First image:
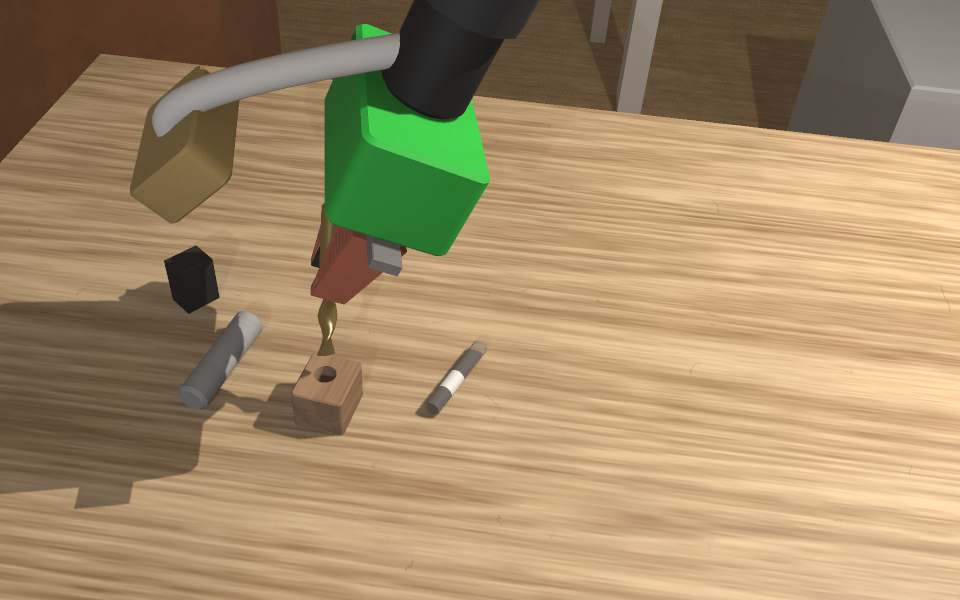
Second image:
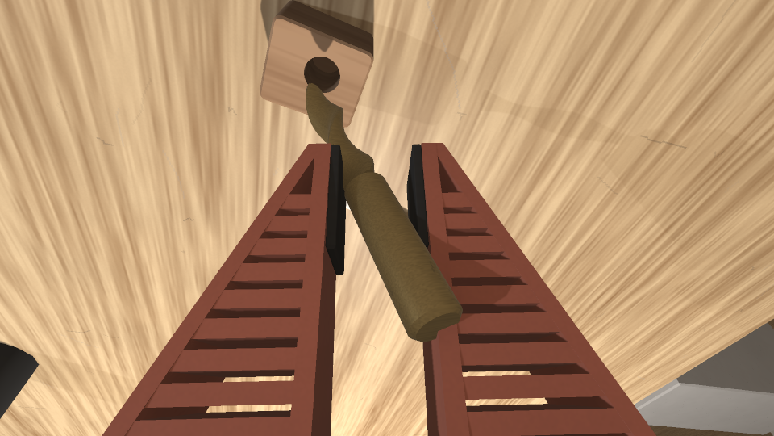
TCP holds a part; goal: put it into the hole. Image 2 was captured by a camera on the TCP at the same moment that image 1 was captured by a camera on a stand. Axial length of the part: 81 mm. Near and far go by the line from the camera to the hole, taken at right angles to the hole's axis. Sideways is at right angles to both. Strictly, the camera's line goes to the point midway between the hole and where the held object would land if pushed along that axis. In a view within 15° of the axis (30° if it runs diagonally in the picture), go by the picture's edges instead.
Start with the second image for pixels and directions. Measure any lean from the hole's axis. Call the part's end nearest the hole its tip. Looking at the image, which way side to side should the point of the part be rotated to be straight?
Right

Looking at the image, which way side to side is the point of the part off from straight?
Left

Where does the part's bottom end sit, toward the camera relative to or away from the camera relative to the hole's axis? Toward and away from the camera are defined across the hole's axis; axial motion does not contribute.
away

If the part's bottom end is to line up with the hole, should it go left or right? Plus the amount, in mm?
left, 0.5 mm
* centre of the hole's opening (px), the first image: (325, 374)
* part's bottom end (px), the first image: (326, 353)
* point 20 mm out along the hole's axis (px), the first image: (323, 347)
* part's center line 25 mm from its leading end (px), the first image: (327, 309)
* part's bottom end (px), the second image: (317, 97)
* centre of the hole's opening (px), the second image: (322, 75)
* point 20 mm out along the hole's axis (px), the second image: (314, 99)
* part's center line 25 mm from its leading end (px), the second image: (340, 141)
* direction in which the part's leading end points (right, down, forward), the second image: [-0.37, -0.67, 0.64]
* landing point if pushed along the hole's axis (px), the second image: (322, 79)
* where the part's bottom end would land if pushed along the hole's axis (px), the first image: (327, 374)
